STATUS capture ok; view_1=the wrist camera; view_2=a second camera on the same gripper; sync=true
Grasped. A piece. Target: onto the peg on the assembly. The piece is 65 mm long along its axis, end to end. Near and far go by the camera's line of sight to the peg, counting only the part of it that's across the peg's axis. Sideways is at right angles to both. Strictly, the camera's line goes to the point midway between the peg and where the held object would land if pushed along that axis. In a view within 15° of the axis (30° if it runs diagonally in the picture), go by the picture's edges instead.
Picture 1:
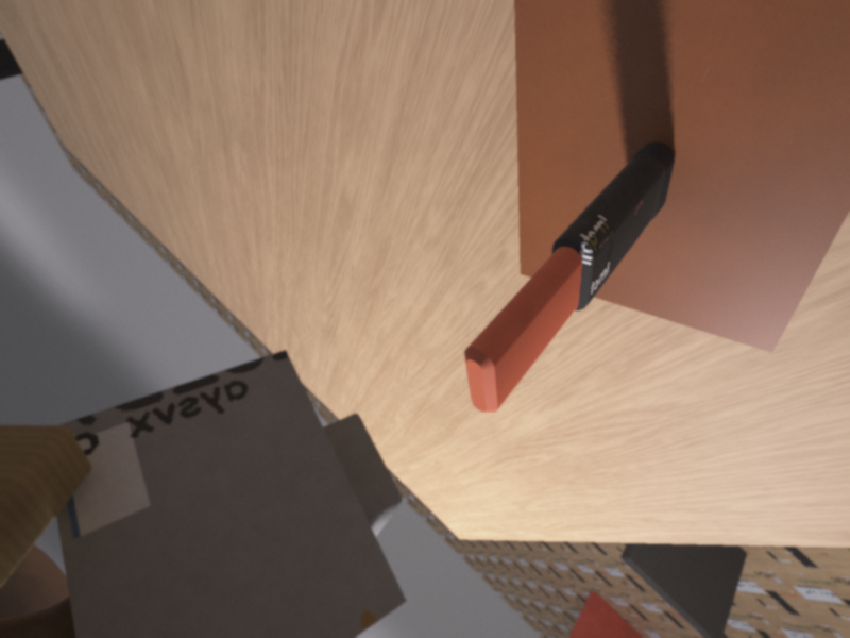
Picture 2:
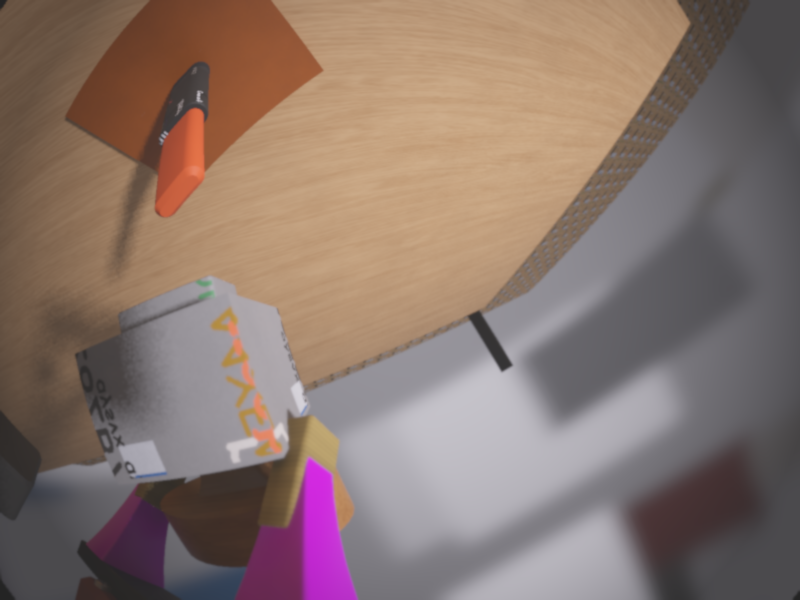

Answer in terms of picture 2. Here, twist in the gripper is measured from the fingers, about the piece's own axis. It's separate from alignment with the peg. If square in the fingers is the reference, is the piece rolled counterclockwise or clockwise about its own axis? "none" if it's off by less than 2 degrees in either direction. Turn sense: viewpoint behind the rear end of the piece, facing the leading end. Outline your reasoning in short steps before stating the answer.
Across its leading end, its midline runs from [134, 315] to [224, 280]
Square in the fingers, that would run from [149, 315] to [209, 277]
So it's rolled about 23° clockwise
Final answer: clockwise

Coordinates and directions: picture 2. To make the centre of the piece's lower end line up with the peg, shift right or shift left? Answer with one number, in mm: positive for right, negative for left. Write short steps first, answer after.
Leading end at [175, 298], peg at [178, 196]
Gap along the axis ≈ 33.6 mm
Pushed straight on, it lands at [171, 212]
Its miss has a component of 6.9 px left
Scale that way ≈ 2.92 px/mm
Offset = 6.9 / 2.92 = 2.4 mm
Final answer: 2.4

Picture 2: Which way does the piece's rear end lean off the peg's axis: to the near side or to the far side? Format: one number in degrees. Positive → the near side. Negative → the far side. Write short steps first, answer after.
If it were straight, the piece would be seen about 55° from end-on
It's seen about 76° from end-on
Its rear end leans 76 - 55 = 21° to the far side, so its leading end points to the near side
Final answer: -21

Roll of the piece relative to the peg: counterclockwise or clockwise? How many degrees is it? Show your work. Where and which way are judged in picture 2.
Across its leading end, its midline runs from [134, 315] to [224, 280]
Matched to the peg, that would run from [149, 315] to [209, 277]
So it's rolled about 23° clockwise
Final answer: 23 degrees clockwise

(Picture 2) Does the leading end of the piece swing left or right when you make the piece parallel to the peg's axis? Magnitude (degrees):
5 degrees right

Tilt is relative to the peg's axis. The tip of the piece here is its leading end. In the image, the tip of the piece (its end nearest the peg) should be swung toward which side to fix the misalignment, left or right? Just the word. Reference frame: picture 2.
right

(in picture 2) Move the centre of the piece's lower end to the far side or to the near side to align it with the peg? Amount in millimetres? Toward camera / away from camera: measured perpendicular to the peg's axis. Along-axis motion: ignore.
6.3 mm to the near side
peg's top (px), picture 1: [476, 387]
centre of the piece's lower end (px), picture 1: [366, 481]
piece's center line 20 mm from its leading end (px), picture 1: [261, 537]
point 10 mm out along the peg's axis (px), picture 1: [451, 417]
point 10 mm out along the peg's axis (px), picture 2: [178, 218]
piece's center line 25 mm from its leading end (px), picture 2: [200, 393]
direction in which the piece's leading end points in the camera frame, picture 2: [-0.31, -0.95, 0.06]
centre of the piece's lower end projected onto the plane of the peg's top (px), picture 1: [468, 366]

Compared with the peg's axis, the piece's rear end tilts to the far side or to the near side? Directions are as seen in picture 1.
near side
